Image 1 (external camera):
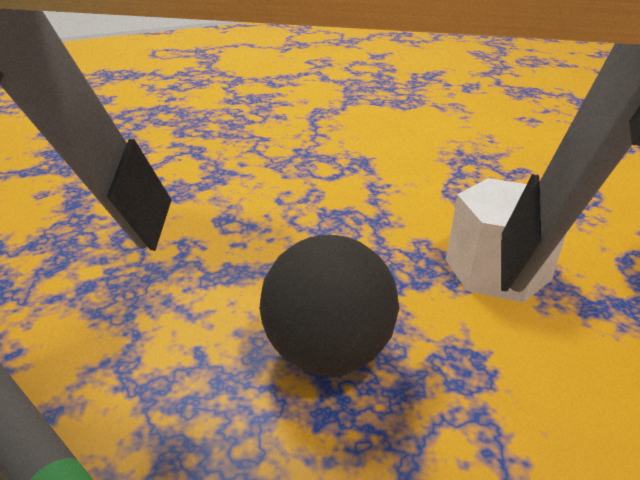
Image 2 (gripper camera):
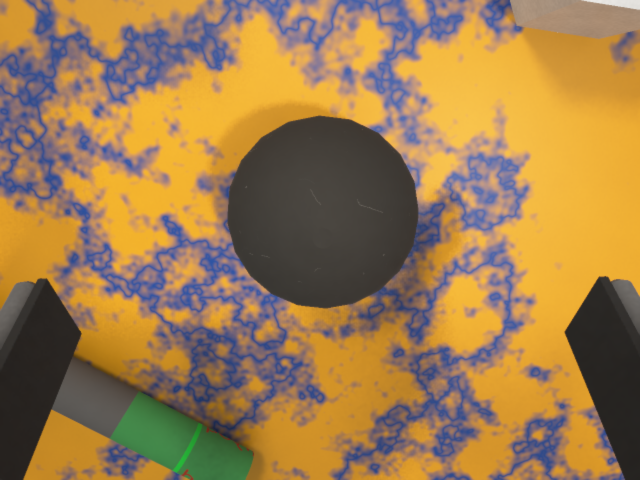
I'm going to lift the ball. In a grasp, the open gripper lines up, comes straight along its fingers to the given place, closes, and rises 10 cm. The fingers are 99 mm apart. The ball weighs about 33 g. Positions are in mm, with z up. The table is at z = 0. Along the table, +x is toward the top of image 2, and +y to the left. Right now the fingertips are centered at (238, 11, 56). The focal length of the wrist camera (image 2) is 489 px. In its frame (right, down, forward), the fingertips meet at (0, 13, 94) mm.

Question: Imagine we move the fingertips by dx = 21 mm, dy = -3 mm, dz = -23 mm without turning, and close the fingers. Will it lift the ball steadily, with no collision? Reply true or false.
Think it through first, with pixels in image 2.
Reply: Open fingertips: (119, 180) and (554, 178)
Their height above the table: 33 mm
Way in: clear.
The fingers overlap it by 20 mm from their tips.
Width at the pads: 44 mm
Once gripped, the pads press on it about 15° from head-on.
Weight: about 33 g
Center of mass: (322, 213)
The pads can hold that.
Answer: true

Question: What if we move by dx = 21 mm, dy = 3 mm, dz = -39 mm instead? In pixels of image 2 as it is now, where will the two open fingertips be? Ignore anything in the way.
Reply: (120, 171) and (503, 169)
